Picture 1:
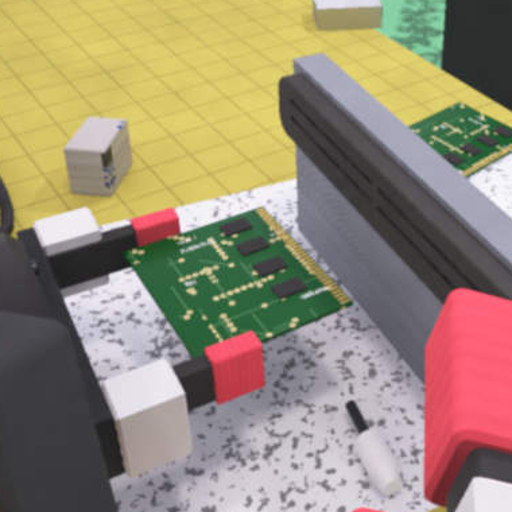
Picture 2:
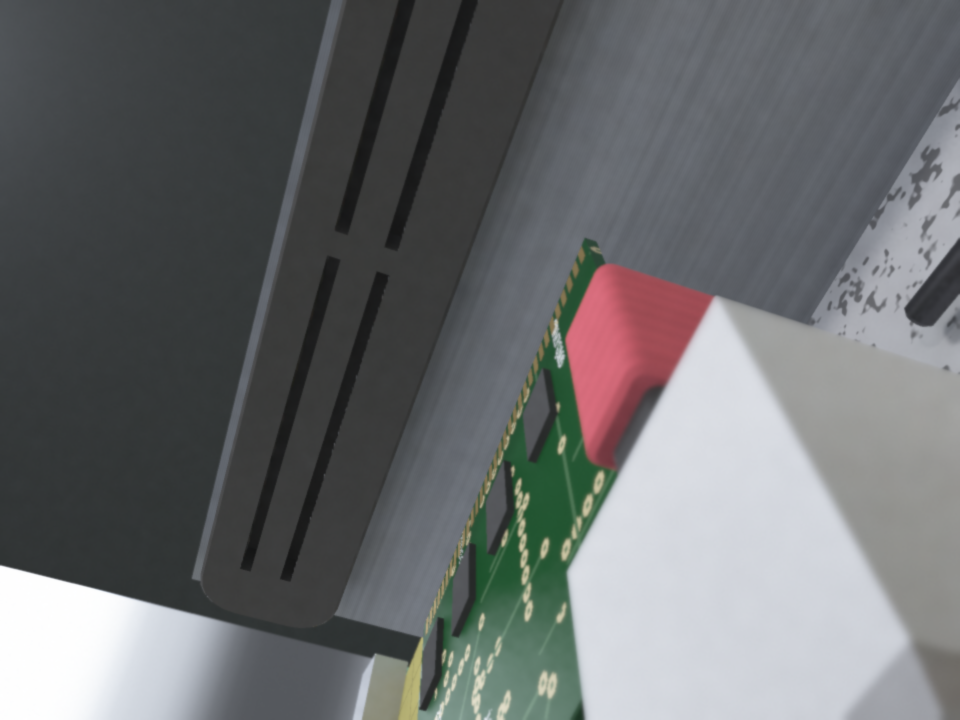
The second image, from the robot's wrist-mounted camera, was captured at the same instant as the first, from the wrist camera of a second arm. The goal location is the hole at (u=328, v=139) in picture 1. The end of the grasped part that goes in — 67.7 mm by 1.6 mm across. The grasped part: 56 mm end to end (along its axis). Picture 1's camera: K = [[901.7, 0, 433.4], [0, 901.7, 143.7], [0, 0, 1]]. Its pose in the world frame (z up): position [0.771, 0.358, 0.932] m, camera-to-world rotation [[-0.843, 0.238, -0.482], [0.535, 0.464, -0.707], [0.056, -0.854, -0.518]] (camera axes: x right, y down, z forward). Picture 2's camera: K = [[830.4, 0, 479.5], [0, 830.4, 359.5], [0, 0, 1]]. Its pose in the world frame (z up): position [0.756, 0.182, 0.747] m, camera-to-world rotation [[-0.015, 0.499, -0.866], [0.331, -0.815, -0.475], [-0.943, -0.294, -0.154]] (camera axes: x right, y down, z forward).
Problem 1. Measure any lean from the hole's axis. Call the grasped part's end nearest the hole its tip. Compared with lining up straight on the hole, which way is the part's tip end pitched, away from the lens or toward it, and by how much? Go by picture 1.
Away from the lens, 3°
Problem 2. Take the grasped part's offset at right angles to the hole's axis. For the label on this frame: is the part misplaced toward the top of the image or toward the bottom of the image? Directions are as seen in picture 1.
Bottom
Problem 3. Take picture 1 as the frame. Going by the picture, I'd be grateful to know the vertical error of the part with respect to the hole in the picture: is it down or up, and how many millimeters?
Down, 38.1 mm
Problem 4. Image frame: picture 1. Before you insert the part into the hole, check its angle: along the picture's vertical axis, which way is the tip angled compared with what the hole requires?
Up
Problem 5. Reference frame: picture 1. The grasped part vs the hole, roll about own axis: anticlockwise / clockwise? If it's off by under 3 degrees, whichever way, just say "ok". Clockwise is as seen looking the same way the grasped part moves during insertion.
ok
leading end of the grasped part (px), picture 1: (305, 252)
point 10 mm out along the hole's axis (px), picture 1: (304, 145)
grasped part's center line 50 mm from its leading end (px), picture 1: (175, 300)
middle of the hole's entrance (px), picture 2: (284, 431)
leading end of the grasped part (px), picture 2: (499, 455)
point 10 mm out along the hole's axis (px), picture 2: (270, 467)
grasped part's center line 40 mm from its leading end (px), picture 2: (511, 678)
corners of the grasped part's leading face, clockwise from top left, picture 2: (580, 246), (592, 250), (436, 620), (426, 618)
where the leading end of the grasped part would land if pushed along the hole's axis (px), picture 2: (499, 378)
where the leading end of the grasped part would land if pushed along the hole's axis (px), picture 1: (355, 235)
